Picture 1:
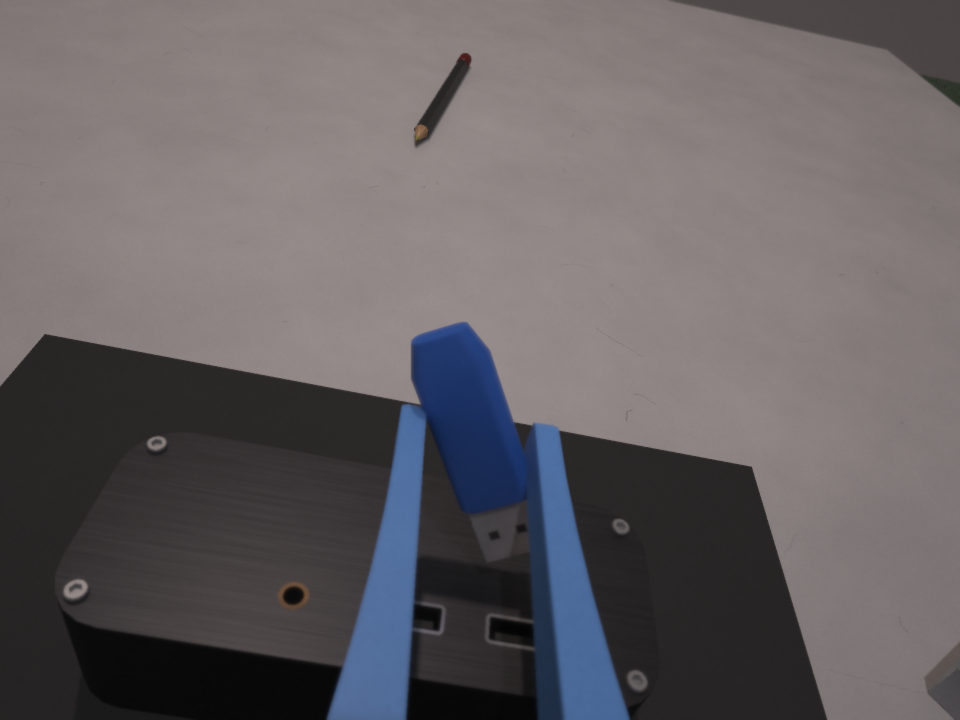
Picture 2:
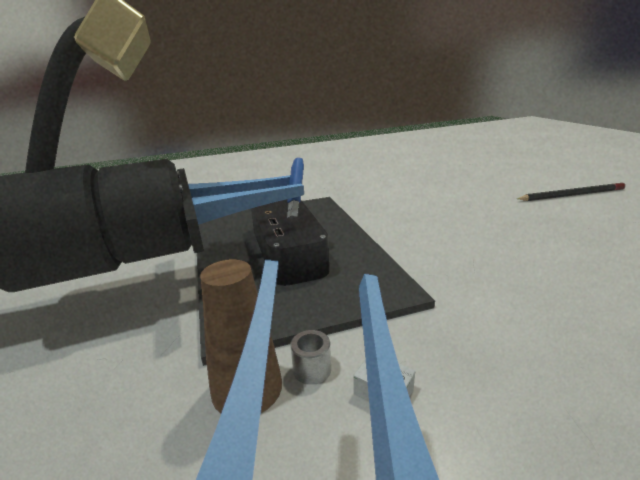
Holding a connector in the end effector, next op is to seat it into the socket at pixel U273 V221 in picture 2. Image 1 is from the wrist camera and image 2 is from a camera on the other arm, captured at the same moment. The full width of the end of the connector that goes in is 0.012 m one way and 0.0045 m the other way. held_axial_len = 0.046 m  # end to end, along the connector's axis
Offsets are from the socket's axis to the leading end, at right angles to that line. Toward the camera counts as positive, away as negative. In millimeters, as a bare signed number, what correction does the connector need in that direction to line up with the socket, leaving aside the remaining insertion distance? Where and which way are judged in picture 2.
-15.7
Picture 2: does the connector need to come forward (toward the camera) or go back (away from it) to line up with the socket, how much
back, 15.7 mm
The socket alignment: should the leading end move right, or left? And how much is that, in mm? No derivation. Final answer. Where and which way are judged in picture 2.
15.1 mm left
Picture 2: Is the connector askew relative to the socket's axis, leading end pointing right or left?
left
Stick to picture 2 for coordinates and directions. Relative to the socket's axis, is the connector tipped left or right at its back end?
right
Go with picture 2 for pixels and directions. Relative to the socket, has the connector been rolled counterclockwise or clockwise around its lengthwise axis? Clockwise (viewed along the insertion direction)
counterclockwise
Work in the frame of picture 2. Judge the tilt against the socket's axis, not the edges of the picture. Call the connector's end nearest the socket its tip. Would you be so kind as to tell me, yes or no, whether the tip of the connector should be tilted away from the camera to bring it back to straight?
Yes
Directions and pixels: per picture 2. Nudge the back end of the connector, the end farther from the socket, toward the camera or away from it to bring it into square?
Toward the camera
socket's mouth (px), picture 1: (408, 614)
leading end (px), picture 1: (516, 549)
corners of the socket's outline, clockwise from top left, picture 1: (378, 597), (442, 608), (439, 632), (373, 621)
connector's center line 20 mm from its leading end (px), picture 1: (485, 461)
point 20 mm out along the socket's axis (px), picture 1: (424, 553)
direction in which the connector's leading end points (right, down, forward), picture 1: [0.30, 0.89, 0.34]
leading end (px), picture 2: (292, 217)
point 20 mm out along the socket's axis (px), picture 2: (270, 198)
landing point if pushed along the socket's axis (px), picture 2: (293, 227)
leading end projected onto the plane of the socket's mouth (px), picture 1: (506, 574)
